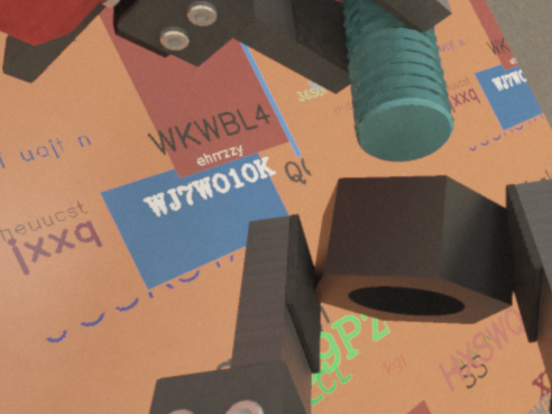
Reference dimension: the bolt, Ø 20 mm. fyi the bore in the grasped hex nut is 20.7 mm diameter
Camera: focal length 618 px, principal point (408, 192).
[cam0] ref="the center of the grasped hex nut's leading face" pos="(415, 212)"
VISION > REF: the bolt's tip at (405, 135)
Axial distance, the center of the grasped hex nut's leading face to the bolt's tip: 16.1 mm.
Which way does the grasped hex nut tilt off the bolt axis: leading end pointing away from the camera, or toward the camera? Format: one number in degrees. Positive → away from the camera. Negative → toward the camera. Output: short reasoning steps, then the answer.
Leading end at (415, 212)
10 mm back along its center line: (410, 264)
If it were straight, that would be at (422, 260)
The difference has a component of 3.4 px away from the camera
At about 2.44 px/mm, that's 3.4 / 2.44 = 1.4 mm
Its rear end leans asin(1.4 / 10) = 8° that way, so its leading end points toward the camera
Answer: -8

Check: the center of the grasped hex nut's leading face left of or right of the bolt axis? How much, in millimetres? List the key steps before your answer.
Leading end at (415, 212), bolt at (405, 135)
Gap along the axis ≈ 16.1 mm
Pushed straight on, it lands at (404, 143)
Its miss has a component of 1.9 px left
Scale that way ≈ 5.04 px/mm
Offset = 1.9 / 5.04 = 0.4 mm
Answer: left, 0.4 mm

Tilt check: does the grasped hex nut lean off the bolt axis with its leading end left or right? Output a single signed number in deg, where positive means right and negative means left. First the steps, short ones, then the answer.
Leading end at (415, 212)
10 mm back along its center line: (410, 264)
If it were straight, that would be at (422, 260)
The difference has a component of 12.7 px left
At about 5.59 px/mm, that's 12.7 / 5.59 = 2.3 mm
Its rear end leans asin(2.3 / 10) = 13° that way, so its leading end points right
Answer: 13

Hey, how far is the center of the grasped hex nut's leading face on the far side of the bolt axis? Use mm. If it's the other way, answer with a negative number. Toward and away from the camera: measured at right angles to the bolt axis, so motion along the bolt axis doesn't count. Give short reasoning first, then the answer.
Leading end at (415, 212), bolt at (405, 135)
Gap along the axis ≈ 16.1 mm
Pushed straight on, it lands at (404, 143)
Its miss has a component of 8.6 px away from the camera
Scale that way ≈ 3.05 px/mm
Offset = 8.6 / 3.05 = 2.8 mm
Answer: 2.8

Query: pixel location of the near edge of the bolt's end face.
(400, 105)

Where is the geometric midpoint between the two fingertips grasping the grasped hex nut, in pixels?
(407, 238)

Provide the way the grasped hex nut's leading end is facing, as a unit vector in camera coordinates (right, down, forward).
[0.09, -0.91, 0.40]
